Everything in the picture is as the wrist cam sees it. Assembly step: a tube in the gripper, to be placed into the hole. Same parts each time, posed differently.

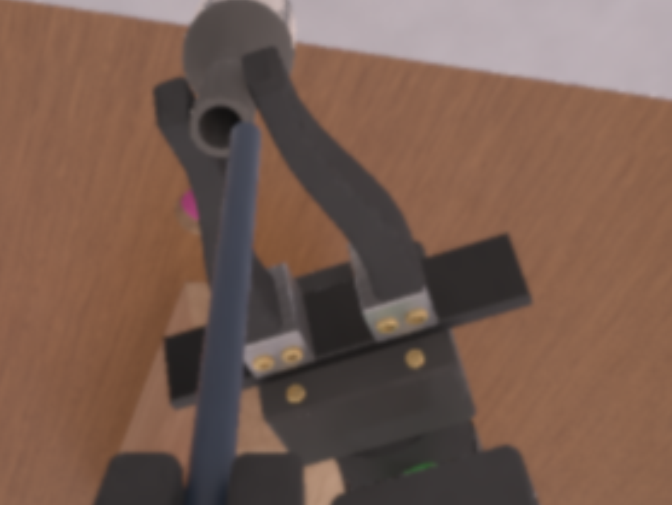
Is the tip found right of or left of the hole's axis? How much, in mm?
Right, 5 mm

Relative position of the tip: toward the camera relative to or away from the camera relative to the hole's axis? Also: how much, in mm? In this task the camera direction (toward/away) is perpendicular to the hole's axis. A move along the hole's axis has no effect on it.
Toward, 8 mm

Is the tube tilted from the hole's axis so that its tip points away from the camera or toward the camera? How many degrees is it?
Toward, 9°

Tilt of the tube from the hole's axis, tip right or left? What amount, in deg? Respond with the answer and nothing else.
Left, 2°
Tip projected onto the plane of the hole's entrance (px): (253, 95)

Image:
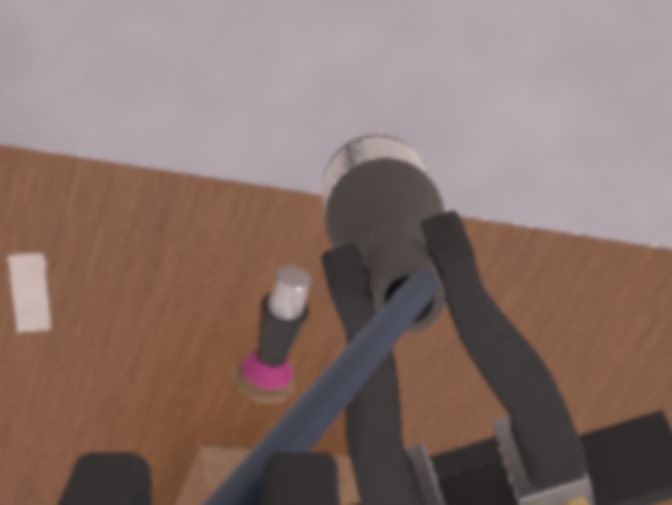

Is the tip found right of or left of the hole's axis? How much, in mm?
Right, 3 mm

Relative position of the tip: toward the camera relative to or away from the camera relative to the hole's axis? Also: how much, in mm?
Toward, 2 mm

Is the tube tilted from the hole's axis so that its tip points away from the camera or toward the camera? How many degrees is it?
Away, 8°

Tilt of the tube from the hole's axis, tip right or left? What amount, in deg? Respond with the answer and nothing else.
Right, 18°
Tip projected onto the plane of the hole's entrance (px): (422, 282)
